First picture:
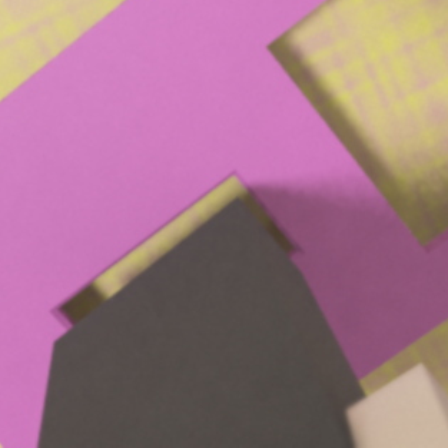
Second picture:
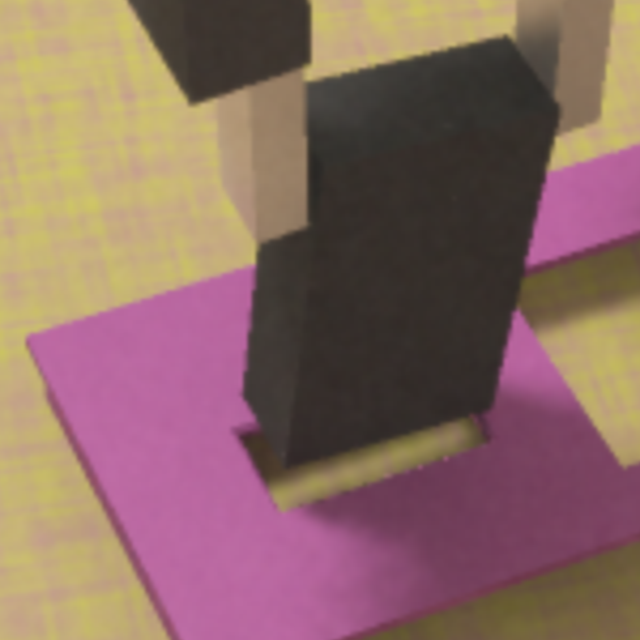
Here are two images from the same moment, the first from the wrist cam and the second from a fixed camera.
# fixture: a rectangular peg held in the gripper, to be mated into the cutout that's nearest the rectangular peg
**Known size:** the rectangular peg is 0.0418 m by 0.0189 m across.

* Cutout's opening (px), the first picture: [177, 282]
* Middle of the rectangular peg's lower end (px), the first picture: [178, 306]
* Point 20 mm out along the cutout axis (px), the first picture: [180, 340]
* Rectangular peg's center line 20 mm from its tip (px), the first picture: [187, 366]
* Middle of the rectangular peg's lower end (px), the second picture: [367, 402]
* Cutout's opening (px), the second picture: [364, 434]
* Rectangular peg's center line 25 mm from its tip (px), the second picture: [383, 304]
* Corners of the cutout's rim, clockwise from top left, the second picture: [237, 430], [444, 362], [492, 437], [281, 509]
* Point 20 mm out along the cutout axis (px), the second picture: [370, 361]
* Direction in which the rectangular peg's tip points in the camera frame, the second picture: [-0.08, 0.56, 0.83]
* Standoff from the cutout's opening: 8.9 mm
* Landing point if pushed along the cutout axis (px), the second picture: [364, 434]
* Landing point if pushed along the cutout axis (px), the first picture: [177, 282]
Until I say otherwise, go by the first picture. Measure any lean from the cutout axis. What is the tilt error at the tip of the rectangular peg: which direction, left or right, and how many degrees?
Left, 3°
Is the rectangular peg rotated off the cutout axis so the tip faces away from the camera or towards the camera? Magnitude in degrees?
3 deg away
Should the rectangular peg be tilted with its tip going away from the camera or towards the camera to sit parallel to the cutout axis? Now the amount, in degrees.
3 deg towards
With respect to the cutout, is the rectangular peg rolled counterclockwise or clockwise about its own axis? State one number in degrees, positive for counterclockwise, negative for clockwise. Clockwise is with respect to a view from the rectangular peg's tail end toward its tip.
0
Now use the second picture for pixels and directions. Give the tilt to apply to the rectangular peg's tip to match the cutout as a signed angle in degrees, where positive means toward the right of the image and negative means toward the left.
+3°
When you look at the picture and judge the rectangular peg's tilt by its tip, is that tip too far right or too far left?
The tip is too far left.
